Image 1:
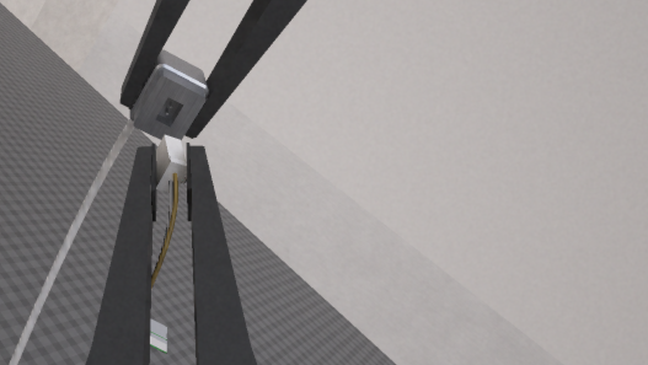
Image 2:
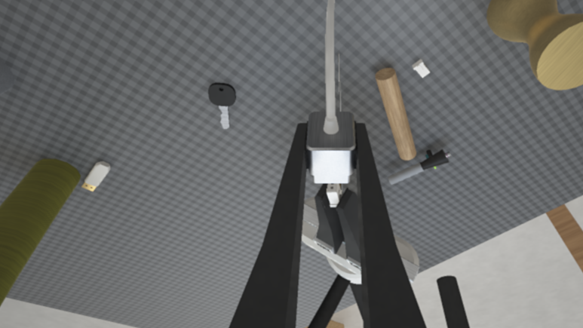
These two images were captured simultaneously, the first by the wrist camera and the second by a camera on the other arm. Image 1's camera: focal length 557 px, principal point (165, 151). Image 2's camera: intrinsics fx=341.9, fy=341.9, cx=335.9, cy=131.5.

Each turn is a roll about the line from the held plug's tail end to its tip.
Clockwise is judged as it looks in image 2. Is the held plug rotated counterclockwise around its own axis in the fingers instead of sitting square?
Yes
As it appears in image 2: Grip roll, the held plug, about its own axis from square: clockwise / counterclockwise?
Counterclockwise
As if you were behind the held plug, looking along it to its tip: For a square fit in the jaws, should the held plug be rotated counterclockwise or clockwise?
Counterclockwise
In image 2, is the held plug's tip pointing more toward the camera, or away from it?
Toward
